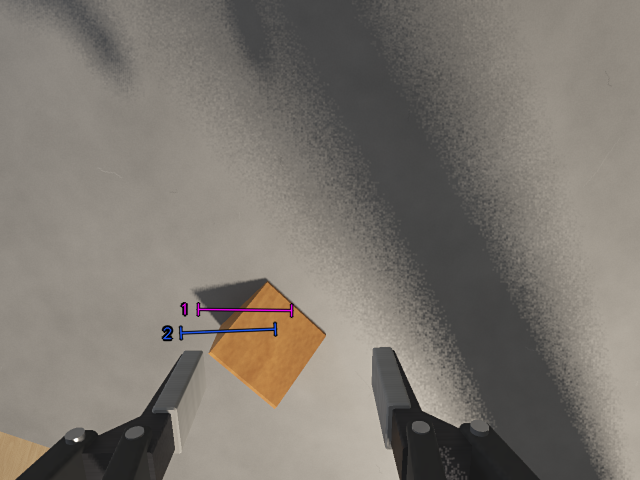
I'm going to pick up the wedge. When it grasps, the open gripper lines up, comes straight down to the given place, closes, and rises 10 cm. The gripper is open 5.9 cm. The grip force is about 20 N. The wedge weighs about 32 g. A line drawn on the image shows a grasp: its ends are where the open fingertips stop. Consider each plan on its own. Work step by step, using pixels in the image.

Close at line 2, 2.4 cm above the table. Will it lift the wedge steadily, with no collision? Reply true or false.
Open fingertips: (180, 333) and (275, 329)
Way in: clear.
The fingers overlap it by 1.2 cm from their tips.
They meet a corner or a slope.
That's too steep for friction to hold.
Answer: false

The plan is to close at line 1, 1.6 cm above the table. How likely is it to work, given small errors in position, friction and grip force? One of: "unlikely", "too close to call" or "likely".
Open fingertips: (198, 309) and (291, 310)
Way in: clear.
The fingers overlap it by 0.7 cm from their tips.
They meet a corner or a slope.
That's too steep for friction to hold.
Answer: unlikely
